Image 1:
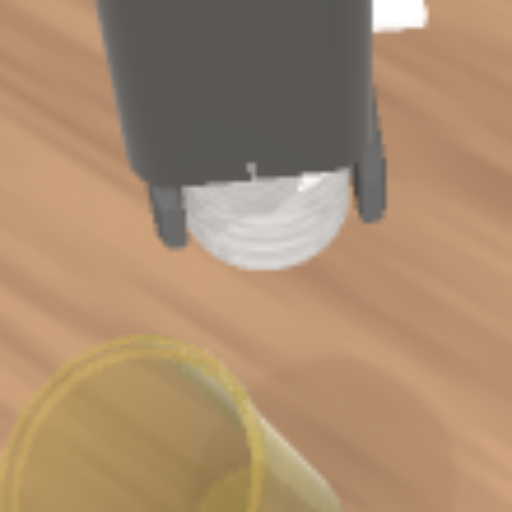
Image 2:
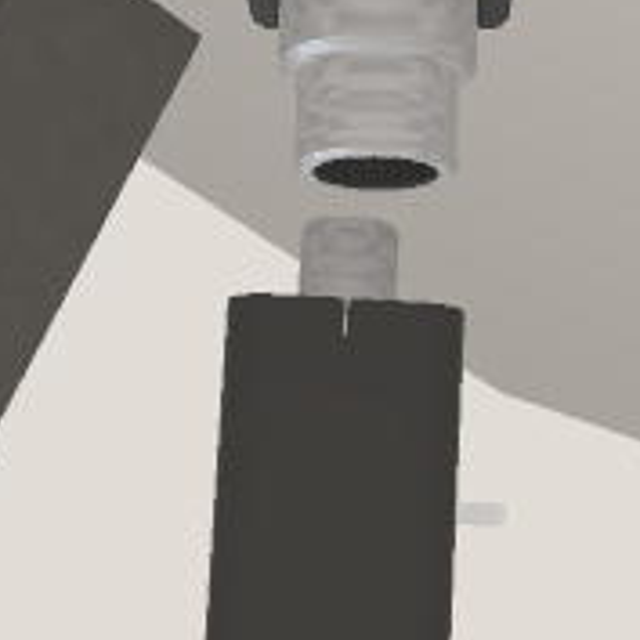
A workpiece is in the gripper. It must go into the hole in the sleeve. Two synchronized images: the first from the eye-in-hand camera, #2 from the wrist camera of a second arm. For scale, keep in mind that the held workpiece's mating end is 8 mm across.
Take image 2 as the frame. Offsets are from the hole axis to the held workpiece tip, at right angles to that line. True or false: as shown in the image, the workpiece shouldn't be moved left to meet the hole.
True

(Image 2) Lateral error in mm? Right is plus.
-2 mm

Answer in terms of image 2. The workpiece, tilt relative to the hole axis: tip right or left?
right

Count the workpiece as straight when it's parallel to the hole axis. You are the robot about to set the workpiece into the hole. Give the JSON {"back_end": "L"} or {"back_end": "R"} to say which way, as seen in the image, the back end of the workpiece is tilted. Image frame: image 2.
{"back_end": "L"}

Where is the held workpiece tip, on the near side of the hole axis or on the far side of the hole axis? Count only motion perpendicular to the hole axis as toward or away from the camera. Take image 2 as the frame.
far side
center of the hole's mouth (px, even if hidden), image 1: (262, 68)
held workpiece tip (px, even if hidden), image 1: (252, 174)
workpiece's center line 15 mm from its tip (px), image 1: (242, 82)
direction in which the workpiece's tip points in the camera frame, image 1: [0.08, 0.43, 0.90]
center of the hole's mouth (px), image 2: (375, 173)
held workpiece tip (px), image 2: (350, 227)
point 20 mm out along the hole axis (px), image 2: (371, 432)
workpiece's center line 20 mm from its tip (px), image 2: (337, 469)
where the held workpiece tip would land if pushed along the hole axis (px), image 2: (351, 207)
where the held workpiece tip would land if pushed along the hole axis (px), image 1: (252, 184)
